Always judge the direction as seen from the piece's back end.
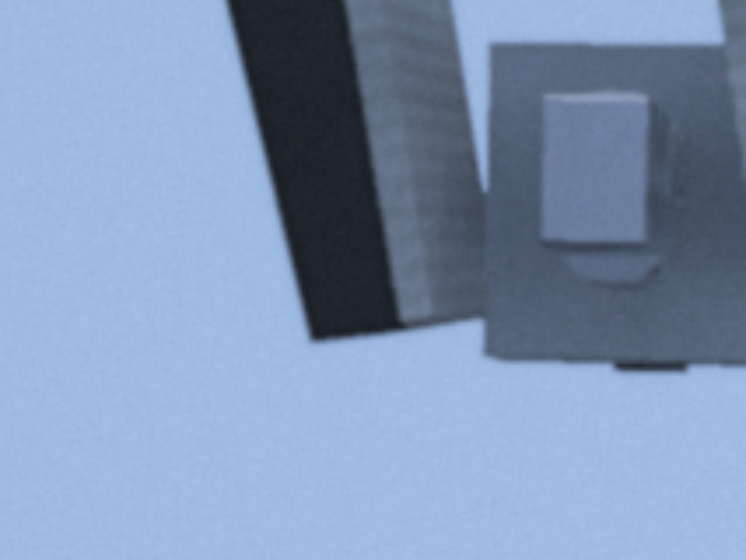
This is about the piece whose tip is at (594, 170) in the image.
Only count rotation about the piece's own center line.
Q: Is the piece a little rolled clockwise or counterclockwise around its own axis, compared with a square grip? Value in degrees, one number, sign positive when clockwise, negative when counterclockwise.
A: -10

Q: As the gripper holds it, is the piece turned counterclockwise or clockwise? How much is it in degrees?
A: Counterclockwise, 10°
